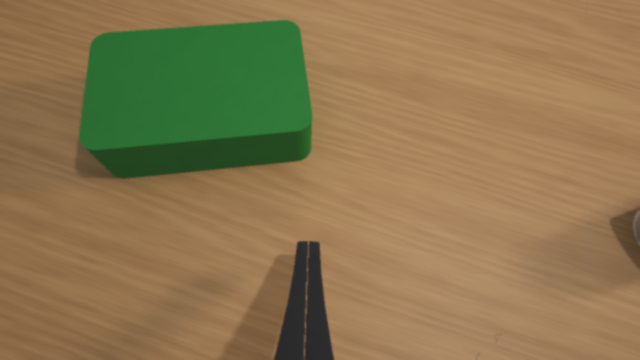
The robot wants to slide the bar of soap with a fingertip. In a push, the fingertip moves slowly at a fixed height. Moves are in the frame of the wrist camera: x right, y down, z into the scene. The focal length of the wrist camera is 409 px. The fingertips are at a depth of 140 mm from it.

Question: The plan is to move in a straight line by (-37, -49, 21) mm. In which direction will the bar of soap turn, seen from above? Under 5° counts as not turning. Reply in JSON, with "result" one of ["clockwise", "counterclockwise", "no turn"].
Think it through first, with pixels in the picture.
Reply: The push goes from (308, 247) to (216, 113).
In the picture, it goes mostly up.
The center of mass is at (205, 98). Projected to the push's height, it's at (203, 94).
The push's line passes through the center of mass.
Pushing up, through the center of mass, slides it with almost no turn.
Answer: {"result": "no turn"}

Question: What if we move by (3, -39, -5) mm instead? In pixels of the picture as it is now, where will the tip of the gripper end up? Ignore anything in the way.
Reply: (317, 132)

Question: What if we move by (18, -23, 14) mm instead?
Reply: (356, 180)

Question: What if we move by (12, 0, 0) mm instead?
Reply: (344, 247)

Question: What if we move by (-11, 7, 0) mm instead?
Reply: (276, 267)
